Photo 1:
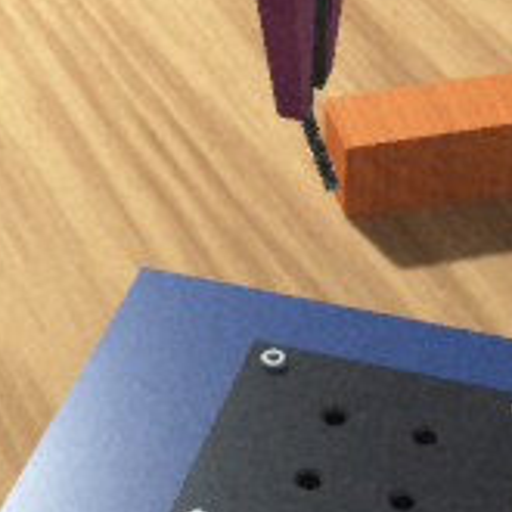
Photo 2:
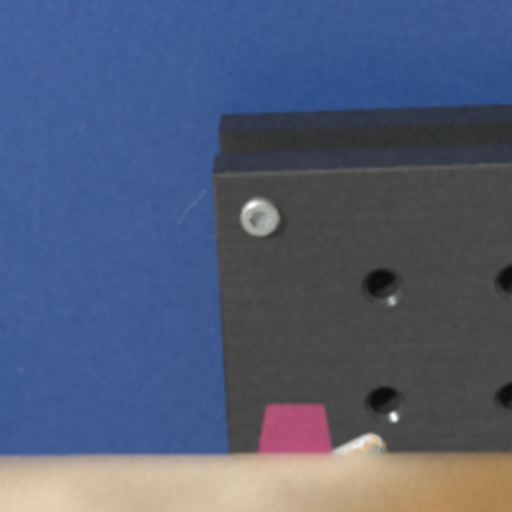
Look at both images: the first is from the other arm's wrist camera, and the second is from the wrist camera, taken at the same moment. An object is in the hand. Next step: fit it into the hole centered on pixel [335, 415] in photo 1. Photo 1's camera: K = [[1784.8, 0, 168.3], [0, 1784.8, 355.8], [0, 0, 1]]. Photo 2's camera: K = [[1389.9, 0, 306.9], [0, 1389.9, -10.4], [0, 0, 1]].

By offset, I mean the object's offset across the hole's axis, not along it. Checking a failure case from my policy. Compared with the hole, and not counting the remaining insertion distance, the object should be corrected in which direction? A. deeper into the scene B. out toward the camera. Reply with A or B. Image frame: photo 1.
B
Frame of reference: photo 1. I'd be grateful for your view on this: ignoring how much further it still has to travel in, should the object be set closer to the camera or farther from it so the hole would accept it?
closer
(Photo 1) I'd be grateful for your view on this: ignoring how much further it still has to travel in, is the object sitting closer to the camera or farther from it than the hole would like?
farther
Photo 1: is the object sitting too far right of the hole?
no
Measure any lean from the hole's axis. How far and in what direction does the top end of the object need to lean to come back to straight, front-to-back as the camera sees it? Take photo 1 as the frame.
28° toward the camera
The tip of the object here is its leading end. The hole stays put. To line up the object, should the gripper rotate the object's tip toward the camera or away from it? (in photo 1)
Rotate the tip 28° away from the camera.
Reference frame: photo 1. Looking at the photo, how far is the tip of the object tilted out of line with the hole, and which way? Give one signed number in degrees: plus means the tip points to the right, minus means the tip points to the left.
22°
